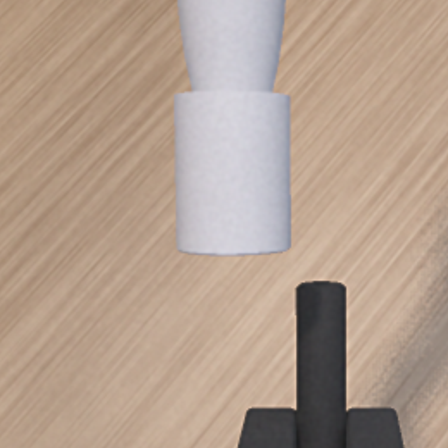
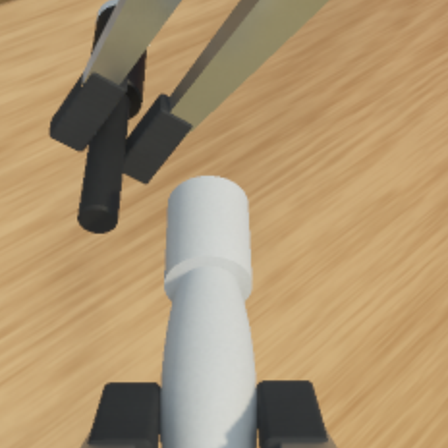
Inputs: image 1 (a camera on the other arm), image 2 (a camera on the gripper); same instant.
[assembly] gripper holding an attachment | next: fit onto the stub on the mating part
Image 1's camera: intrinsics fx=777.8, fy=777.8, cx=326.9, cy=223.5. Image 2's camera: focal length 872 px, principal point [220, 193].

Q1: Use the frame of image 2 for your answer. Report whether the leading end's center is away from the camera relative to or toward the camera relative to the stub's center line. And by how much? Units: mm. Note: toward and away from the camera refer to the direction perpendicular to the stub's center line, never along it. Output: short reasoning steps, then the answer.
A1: Image 2: leading end at [207, 204], stub at [97, 221]
Image 1: leading end at [234, 249], stub at [321, 284]
Let g be the gap along the axis, d the offset away from image 2's camera, and s the offset to the right in image 2
s ≈ 23.3 mm
In image 2 it looks -6.2 mm out along the axis: 0.71 g + 0.7 d - 0.06 s = -6.2
In image 1 it looks 5.1 mm out along the axis: 0.99 g + 0.13 d - 0.07 s = 5.1
Solving: g = 8.9 mm, d = -15.9 mm
Answer: Toward, 15.9 mm
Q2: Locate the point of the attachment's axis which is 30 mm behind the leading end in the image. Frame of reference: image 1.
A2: [232, 40]
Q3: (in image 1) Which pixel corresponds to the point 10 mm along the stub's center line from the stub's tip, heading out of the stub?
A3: [321, 228]
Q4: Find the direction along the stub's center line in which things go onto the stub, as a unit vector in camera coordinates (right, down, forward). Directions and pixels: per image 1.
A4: [0.00, 1.00, 0.08]
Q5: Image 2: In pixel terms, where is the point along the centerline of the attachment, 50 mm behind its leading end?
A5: [208, 415]
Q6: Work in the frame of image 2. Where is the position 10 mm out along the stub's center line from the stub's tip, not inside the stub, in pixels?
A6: [93, 254]
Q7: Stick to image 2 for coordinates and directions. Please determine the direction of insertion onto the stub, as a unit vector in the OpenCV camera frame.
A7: [-0.01, -0.68, 0.73]
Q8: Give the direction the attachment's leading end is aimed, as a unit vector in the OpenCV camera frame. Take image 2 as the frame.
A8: [-0.01, -0.68, 0.73]
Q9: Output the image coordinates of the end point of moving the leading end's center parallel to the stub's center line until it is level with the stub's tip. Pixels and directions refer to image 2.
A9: [207, 175]
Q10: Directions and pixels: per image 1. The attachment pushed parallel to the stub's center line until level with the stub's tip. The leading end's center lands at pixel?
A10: [234, 310]
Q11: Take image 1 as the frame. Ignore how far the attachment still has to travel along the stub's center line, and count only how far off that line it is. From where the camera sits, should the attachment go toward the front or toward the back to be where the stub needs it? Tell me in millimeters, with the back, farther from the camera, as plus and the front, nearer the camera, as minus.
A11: +24.5 mm
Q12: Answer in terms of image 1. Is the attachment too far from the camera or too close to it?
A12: Too close to the camera, by 24.5 mm.
